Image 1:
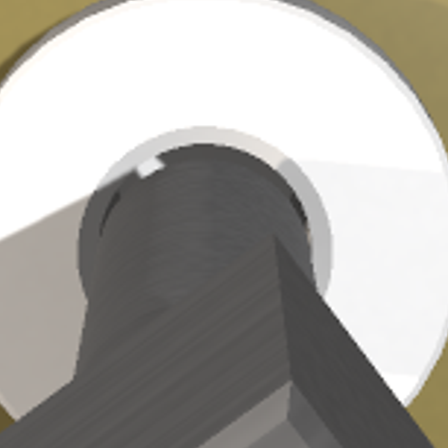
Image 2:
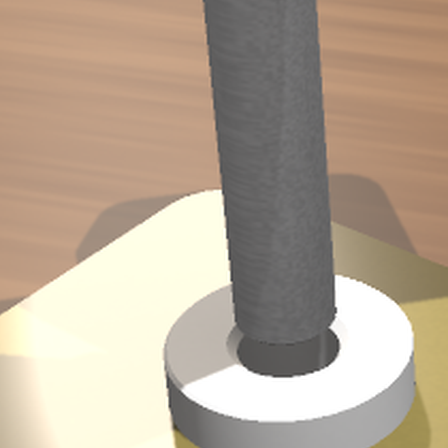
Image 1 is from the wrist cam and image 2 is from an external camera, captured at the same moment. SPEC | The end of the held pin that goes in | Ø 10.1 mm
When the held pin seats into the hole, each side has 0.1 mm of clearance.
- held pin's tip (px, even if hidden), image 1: (203, 264)
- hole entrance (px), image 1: (205, 253)
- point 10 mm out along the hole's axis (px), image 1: (204, 294)
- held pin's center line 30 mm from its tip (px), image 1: (203, 411)
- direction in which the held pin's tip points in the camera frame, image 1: [0.00, -0.28, 0.96]
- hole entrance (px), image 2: (287, 340)
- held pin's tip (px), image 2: (285, 317)
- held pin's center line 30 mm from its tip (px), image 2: (263, 49)
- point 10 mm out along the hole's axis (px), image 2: (281, 257)
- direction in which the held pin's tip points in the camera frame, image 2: [0.05, 0.84, 0.55]
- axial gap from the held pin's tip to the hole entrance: 2.7 mm
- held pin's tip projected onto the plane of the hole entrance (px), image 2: (287, 339)
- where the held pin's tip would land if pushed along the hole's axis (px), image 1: (203, 254)

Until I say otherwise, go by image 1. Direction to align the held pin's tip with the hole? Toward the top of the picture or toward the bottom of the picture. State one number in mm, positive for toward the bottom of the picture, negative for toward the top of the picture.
0.0
